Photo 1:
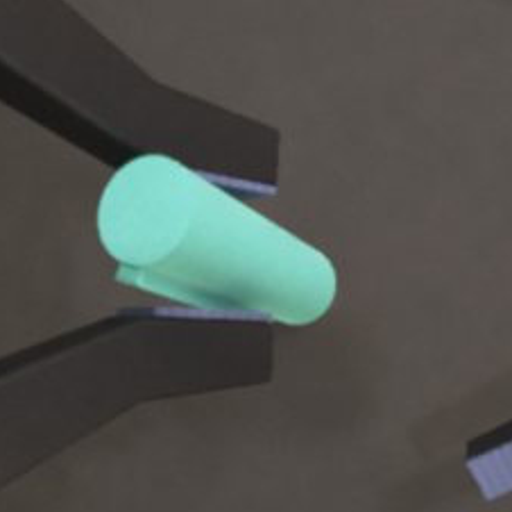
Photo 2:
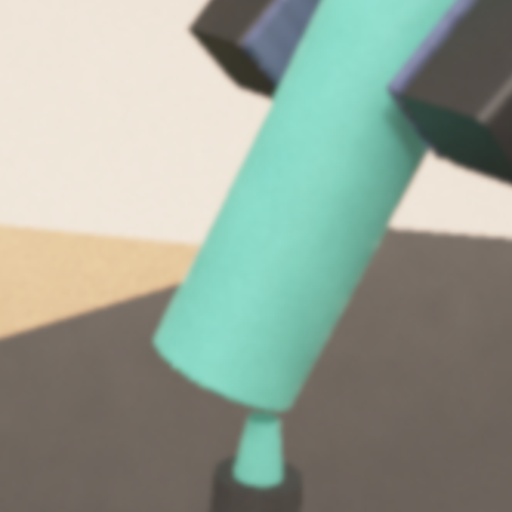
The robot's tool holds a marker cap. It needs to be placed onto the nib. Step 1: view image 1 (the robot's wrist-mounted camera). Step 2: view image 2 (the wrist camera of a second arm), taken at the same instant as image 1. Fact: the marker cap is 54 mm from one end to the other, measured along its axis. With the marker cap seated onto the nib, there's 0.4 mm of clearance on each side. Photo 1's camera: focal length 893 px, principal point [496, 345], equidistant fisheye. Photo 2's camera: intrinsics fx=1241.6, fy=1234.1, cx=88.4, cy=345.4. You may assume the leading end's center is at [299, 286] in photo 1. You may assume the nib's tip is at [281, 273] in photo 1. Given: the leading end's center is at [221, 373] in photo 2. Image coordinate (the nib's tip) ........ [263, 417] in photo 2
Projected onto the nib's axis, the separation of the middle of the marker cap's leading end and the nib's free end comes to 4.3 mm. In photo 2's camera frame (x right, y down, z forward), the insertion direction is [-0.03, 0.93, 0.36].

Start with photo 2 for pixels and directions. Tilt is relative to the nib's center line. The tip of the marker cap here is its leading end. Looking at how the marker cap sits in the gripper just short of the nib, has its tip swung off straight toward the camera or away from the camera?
Its tip has swung 6.0° toward the camera.

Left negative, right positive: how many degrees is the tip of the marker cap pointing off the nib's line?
-21.8°

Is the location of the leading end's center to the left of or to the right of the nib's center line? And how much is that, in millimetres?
4 mm left

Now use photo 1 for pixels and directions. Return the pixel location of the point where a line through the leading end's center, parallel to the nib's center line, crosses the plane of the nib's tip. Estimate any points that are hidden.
[299, 286]

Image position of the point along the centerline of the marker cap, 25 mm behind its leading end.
[241, 257]

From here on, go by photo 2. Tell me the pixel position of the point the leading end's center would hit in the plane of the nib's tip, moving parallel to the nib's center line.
[218, 415]

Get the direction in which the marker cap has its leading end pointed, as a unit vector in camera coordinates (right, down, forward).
[-0.41, 0.86, 0.29]

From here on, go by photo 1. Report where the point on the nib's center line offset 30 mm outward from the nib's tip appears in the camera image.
[274, 267]

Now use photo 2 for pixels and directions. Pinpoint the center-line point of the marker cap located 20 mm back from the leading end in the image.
[323, 176]

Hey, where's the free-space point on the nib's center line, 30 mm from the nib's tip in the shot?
[293, 93]
